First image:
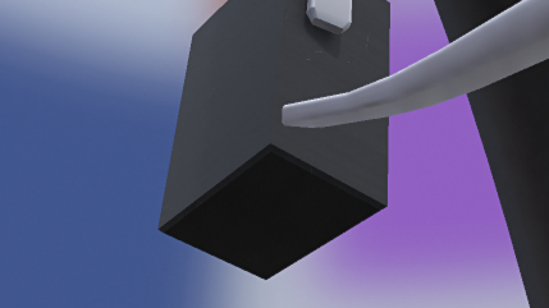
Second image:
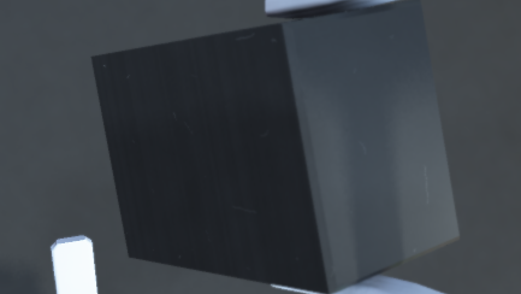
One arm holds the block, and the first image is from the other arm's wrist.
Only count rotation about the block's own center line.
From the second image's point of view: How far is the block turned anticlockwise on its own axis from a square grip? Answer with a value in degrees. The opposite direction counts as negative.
11

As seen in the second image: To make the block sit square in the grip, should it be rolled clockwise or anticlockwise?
clockwise
